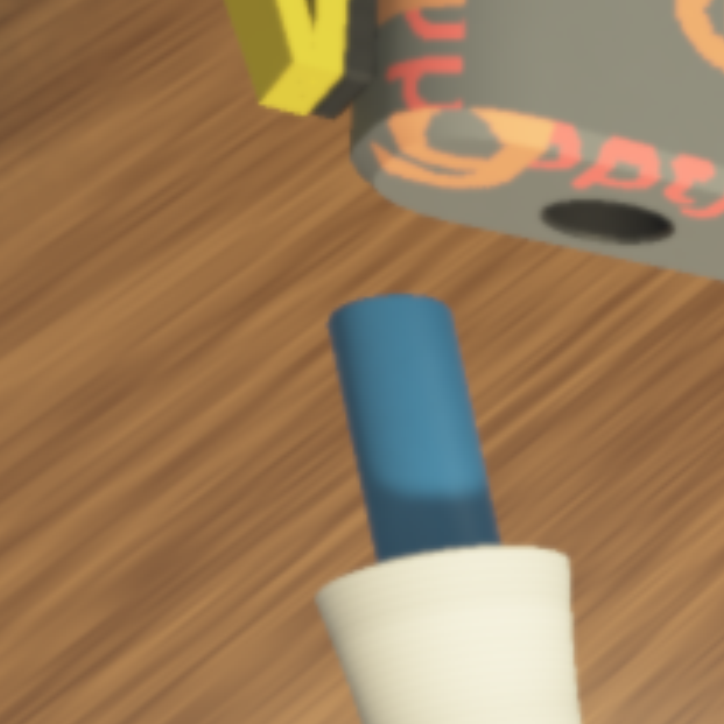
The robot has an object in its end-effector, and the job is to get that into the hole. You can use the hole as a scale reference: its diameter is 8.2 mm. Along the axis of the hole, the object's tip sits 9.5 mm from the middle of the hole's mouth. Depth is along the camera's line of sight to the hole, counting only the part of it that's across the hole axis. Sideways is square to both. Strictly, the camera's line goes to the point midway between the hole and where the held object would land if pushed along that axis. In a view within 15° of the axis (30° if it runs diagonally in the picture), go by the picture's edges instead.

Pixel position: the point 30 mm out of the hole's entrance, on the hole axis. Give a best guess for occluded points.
(598, 642)
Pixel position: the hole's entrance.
(608, 222)
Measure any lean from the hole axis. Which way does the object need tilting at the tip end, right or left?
Right
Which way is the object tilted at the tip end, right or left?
Left
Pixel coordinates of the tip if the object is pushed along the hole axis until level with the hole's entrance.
(395, 175)
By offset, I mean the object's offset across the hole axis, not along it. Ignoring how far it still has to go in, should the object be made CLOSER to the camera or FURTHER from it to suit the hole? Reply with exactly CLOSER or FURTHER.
FURTHER
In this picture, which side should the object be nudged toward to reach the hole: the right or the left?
It should be nudged toward the right.
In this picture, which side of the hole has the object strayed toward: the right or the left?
It has strayed toward the left.
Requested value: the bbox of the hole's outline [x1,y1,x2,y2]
[545, 201, 669, 242]
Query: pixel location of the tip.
(389, 315)
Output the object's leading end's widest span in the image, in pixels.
125 px
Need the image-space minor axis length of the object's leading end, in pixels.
42 px
